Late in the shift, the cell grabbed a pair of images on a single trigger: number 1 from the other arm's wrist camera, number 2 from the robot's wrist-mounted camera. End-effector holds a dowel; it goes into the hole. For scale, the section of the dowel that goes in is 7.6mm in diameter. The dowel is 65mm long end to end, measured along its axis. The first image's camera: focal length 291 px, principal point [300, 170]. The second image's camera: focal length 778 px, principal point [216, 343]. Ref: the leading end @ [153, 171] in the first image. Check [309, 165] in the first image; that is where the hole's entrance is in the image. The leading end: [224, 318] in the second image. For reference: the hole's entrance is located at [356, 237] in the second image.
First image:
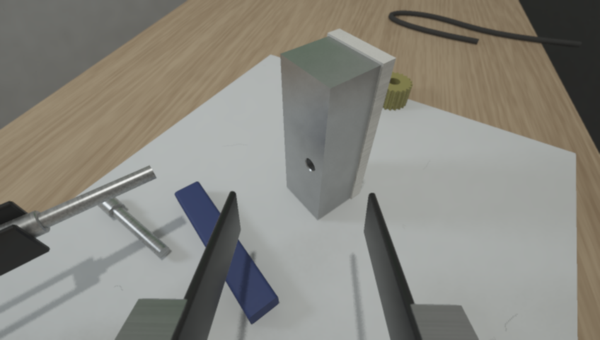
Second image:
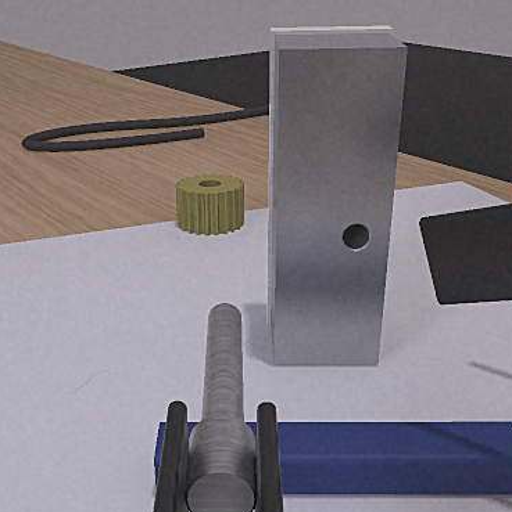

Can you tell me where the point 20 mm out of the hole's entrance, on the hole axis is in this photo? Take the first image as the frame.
[281, 181]
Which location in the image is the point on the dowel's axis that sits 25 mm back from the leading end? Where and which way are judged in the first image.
[101, 194]
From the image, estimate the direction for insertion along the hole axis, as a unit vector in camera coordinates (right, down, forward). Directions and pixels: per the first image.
[0.79, -0.46, 0.40]
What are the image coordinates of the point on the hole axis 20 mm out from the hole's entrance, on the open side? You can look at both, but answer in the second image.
[365, 262]
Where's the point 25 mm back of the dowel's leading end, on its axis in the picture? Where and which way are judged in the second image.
[223, 371]
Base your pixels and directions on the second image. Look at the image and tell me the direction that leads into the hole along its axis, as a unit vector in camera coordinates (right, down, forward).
[0.03, -0.48, 0.88]
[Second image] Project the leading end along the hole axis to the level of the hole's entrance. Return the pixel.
[228, 211]
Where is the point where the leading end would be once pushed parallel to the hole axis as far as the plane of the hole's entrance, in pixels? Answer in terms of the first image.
[270, 117]
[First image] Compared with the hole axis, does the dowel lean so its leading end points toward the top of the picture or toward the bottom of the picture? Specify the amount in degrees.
0.8° down
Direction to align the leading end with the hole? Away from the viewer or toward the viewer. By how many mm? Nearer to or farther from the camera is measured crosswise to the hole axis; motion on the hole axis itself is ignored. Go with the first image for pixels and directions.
19.5 mm toward
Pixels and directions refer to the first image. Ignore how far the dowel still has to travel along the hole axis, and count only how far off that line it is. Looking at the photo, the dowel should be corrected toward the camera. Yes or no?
Yes
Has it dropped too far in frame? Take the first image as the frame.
No
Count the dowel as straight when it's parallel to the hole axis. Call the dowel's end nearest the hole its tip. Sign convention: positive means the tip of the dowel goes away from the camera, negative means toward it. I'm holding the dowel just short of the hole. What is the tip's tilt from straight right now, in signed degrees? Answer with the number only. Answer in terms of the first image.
1.6
